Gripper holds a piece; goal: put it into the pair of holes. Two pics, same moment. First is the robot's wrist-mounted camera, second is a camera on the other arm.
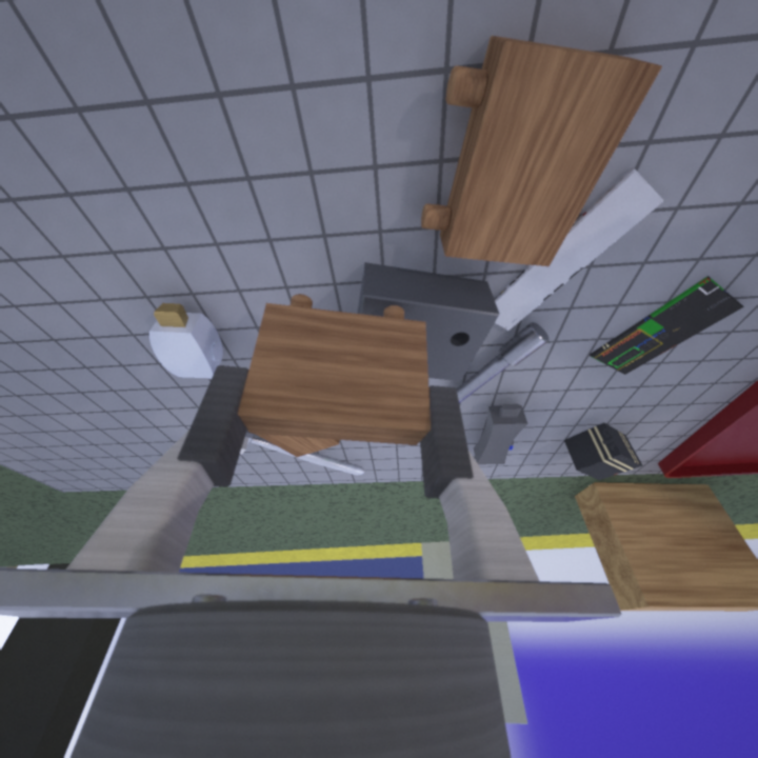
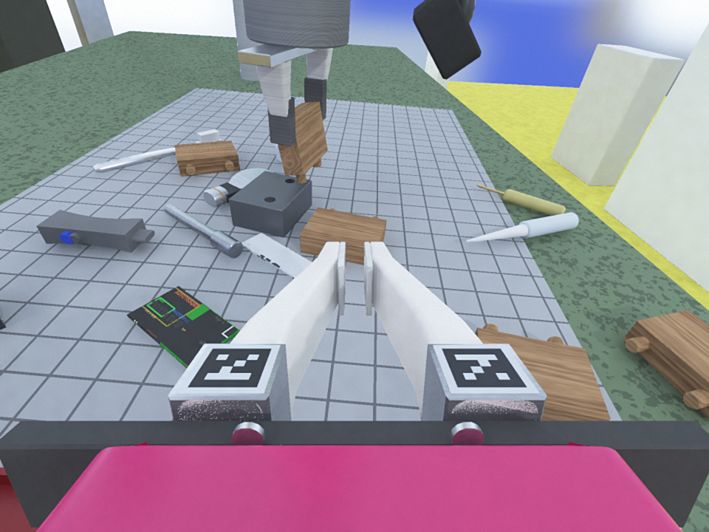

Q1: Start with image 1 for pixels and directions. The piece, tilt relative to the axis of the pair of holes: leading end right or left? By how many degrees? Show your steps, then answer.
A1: Leading end at [348, 305]
30 mm back along its center line: [341, 376]
If it were straight, that would be at [343, 365]
The difference has a component of 3.7 px left
At about 3.12 px/mm, that's 3.7 / 3.12 = 1.2 mm
Its tail end leans asin(1.2 / 30) = 2° that way, so its leading end points right
Final answer: right, 2 degrees
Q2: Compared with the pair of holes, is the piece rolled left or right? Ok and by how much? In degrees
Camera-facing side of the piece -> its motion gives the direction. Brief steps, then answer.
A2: Across its leading end, its midline runs from [291, 298] to [403, 312]
Matched to the pair of holes, that would run from [291, 298] to [403, 313]
So it's rolled about 1° left
Final answer: left, 1 degree
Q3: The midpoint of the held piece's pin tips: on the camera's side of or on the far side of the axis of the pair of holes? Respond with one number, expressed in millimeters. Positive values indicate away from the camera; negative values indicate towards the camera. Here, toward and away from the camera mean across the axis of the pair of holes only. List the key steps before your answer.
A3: Image 1: leading end at [348, 305], pair of holes at [420, 334]
Image 2: leading end at [310, 173], pair of holes at [280, 189]
Let g be the gap along the axis, d the offset away from image 1's camera, and s the offset to the right in image 1
s ≈ -28.0 mm
In image 1 it looks -14.1 mm out along the axis: 0.68 g + 0.72 d + 0.11 s = -14.1
In image 2 it looks 24.8 mm across the axis (right is positive): -0.96 d - 0.28 s = 24.8
Solving: g = 2.5 mm, d = -17.7 mm
Final answer: -17.7
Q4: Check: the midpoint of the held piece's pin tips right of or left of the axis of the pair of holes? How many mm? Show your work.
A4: Leading end at [348, 305], pair of holes at [420, 334]
Gap along the axis ≈ 2.8 mm
Pushed straight in, it lands at [349, 301]
Its miss has a component of 70.6 px left
Scale that way ≈ 2.52 px/mm
Offset = 70.6 / 2.52 = 28.0 mm
Final answer: left, 28.0 mm
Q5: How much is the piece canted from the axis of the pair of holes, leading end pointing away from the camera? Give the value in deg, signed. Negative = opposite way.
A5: -11
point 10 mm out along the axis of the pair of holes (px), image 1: [423, 351]
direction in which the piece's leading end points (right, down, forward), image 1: [0.03, -0.88, 0.47]
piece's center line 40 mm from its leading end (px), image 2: [299, 123]
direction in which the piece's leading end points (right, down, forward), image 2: [0.13, 0.81, 0.58]
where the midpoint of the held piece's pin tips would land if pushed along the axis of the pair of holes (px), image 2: [310, 176]
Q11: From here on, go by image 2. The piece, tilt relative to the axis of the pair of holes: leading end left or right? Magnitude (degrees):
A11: right, 11 degrees
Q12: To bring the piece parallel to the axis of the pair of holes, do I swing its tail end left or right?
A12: right
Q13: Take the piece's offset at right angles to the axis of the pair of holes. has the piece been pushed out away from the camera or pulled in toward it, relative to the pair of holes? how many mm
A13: pushed out away from the camera, 23.1 mm
